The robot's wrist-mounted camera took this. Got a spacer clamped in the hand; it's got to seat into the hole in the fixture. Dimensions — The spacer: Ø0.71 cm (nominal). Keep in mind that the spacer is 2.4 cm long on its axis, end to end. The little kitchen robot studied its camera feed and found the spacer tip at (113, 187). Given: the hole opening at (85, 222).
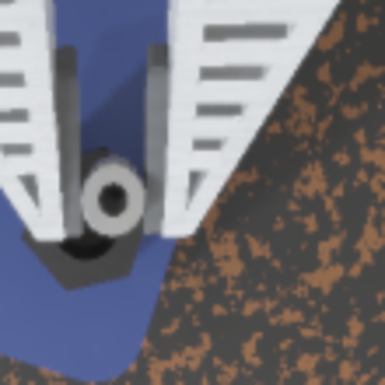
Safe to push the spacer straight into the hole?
Not yet. Move the spacer 4 mm left and 4 mm toward the bottom of the picture. Then push it straight in.
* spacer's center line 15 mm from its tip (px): (113, 194)
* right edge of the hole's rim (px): (120, 222)
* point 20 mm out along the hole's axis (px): (86, 237)
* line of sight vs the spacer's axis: 2.9°

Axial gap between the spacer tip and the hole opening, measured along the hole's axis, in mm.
Unclear from nearly end-on: probably 0 to 6 mm. A look from the side would settle it.
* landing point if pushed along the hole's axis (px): (112, 186)
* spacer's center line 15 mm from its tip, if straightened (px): (116, 194)
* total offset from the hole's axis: 5 mm
